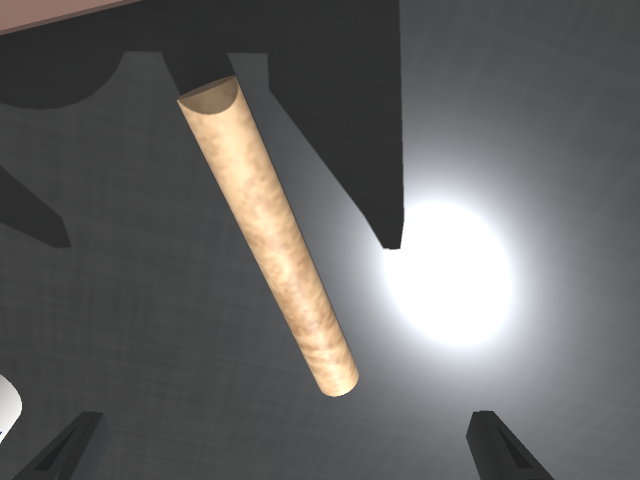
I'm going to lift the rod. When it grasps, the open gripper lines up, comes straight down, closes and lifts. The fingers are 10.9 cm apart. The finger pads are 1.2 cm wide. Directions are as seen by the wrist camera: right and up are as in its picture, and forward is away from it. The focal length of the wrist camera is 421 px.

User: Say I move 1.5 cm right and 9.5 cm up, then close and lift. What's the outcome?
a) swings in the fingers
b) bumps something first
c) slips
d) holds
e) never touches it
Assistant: d
